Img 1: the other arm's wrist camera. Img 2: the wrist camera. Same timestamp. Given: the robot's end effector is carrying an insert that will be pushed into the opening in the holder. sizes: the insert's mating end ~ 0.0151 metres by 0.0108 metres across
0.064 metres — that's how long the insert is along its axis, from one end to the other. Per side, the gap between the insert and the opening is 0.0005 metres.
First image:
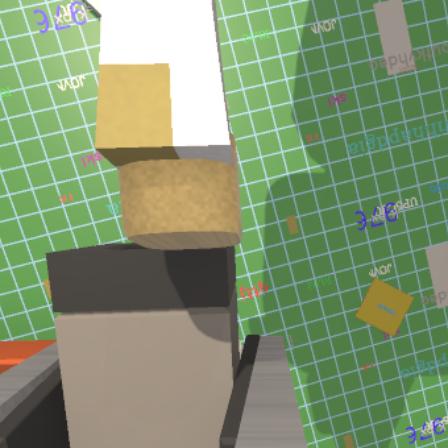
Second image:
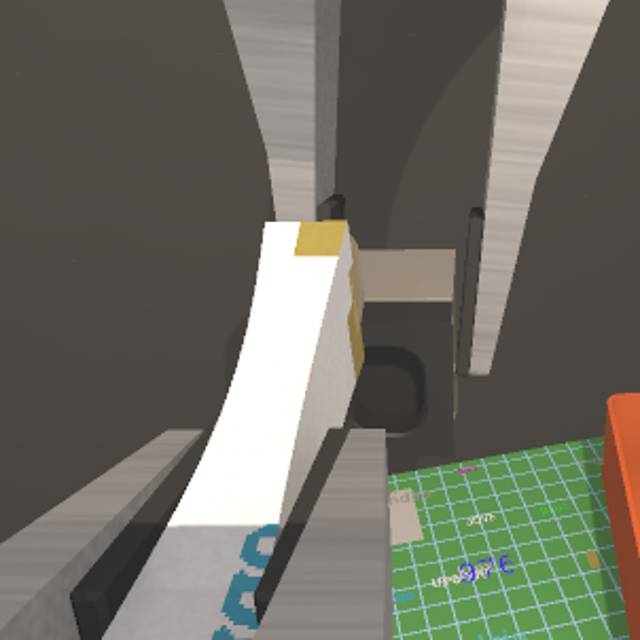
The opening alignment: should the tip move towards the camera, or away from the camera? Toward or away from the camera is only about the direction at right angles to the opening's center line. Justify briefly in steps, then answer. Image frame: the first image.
The first image: tip at (189,241), opening at (158,245)
The second image: tip at (324,271), opening at (386,393)
Let g be the gap along the axis, d the offset away from the first image's camera, and s the offset to the right in the first image
s ≈ 3.6 mm
In the first image it looks 0.3 mm out along the axis: 1.0 g + 0.04 d = 0.3
In the second image it looks -15.3 mm out along the axis: 0.53 g + 0.78 d + 0.33 s = -15.3
Solving: g = 1.2 mm, d = -21.9 mm
Answer: away
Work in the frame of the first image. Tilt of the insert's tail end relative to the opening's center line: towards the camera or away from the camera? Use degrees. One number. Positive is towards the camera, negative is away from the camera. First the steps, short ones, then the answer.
If it were straight, the insert would be seen about 88° from end-on
It's seen about 97° from end-on
Its tail end leans 97 - 88 = 9° away from the camera, so its tip points towards the camera
Answer: -9
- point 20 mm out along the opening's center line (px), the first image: (147,98)
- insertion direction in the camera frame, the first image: [0.02, 0.98, 0.20]
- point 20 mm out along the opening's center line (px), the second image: (371,470)
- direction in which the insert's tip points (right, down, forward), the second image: [-0.01, -0.65, 0.76]
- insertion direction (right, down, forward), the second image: [0.01, -0.52, 0.85]
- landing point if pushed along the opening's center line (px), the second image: (325,267)
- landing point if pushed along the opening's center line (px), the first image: (189,254)
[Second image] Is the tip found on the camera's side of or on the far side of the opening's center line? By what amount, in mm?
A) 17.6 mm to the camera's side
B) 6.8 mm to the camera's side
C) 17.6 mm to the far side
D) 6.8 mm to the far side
A
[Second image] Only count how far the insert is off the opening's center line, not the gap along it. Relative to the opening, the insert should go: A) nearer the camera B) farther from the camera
B
